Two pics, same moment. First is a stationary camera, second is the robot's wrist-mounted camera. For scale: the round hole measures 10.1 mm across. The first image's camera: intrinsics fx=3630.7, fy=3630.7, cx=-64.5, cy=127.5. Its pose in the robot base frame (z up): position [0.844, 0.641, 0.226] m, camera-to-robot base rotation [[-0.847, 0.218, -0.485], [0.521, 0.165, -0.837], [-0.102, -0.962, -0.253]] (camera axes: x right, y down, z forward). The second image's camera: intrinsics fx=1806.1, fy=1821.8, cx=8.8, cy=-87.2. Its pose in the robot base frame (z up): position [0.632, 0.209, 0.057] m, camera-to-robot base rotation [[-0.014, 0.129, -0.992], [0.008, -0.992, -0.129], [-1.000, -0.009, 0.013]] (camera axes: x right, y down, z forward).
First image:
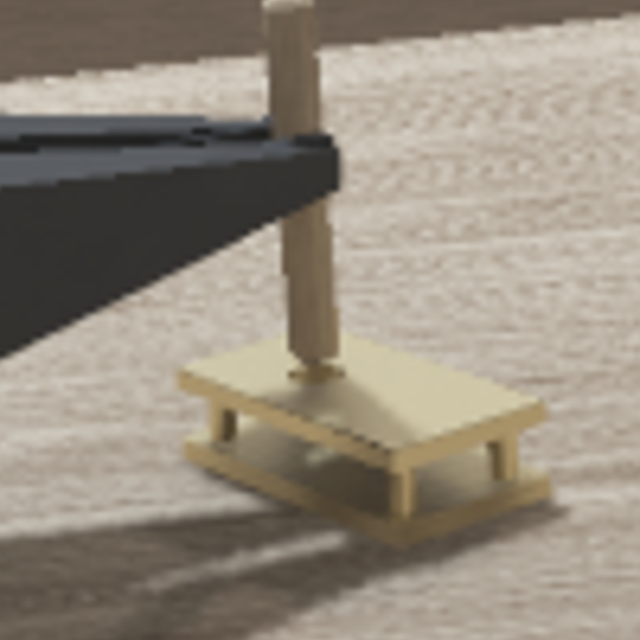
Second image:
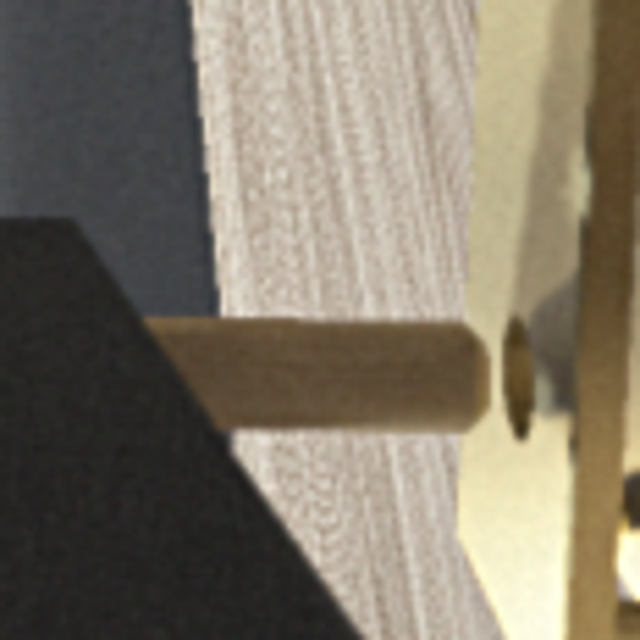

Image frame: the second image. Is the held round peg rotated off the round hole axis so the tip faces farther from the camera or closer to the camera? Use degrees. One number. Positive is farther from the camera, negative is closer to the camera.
0
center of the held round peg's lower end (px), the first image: (315, 359)
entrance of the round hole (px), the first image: (316, 374)
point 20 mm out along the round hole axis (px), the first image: (307, 264)
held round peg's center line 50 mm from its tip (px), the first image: (293, 82)
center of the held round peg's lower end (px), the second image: (483, 377)
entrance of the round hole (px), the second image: (517, 378)
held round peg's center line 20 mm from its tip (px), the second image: (238, 373)
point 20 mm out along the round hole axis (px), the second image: (272, 375)
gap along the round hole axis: 2.8 mm
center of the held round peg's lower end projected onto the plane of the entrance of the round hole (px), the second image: (517, 378)
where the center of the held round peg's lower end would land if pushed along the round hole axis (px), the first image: (316, 374)

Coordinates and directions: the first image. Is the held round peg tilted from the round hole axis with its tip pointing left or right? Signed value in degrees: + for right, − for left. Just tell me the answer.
0

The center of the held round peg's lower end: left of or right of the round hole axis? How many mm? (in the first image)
0.0 mm
